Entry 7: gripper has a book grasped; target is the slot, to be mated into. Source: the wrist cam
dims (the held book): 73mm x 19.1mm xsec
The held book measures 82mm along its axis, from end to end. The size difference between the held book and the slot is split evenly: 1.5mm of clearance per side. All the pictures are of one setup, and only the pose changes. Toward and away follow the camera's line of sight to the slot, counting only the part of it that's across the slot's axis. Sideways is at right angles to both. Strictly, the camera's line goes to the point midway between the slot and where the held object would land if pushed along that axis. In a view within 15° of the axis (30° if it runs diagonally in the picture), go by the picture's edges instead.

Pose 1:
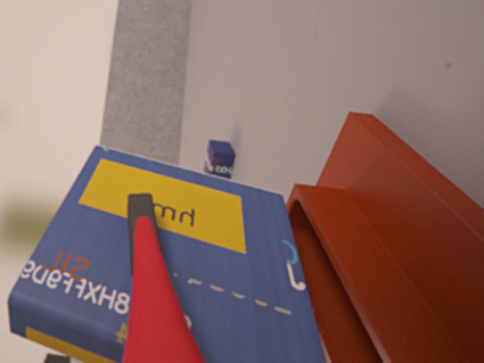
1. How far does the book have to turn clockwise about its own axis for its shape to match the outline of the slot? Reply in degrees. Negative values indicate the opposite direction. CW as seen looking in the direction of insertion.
0

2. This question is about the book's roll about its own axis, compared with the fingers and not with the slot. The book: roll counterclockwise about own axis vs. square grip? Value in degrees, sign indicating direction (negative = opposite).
1

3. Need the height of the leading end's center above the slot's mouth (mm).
11.9 mm

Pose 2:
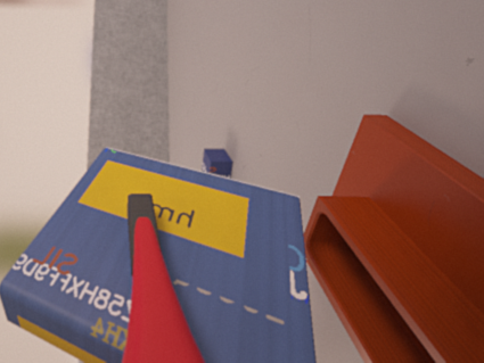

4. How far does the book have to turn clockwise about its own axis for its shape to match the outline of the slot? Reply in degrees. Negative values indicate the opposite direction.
-2

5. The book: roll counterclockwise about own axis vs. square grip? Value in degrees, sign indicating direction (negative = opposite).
0

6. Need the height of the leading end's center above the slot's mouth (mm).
23.8 mm

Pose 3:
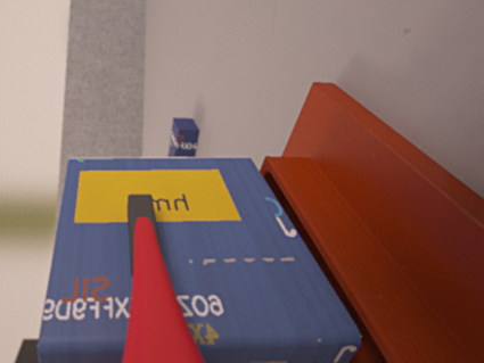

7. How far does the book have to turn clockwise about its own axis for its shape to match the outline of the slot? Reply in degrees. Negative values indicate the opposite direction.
3

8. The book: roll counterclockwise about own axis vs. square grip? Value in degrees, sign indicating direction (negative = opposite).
0

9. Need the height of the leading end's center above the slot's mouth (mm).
1.6 mm
